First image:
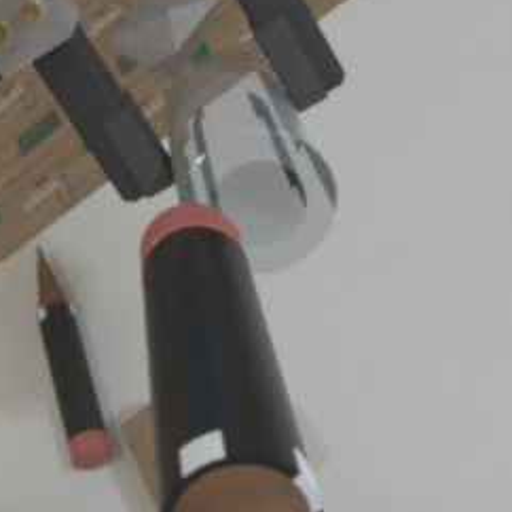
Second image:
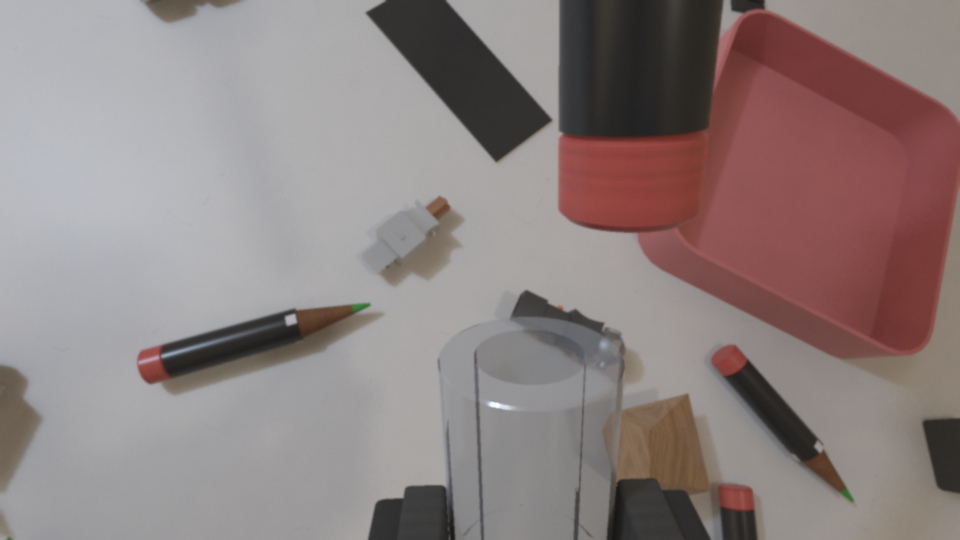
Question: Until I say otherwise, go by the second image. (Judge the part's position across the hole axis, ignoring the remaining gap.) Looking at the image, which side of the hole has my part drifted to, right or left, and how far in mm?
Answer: Right, 12.8 mm

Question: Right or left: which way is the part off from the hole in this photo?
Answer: It's off to the right.

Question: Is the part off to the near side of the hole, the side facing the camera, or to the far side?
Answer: near

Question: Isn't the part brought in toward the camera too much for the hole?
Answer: Yes

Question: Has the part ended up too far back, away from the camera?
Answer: No

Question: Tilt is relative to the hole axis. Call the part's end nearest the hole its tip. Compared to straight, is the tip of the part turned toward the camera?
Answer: No

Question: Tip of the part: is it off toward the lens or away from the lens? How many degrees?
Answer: Away from the lens, 3°

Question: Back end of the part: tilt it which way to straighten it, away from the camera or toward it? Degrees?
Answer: Away from the camera, 3°
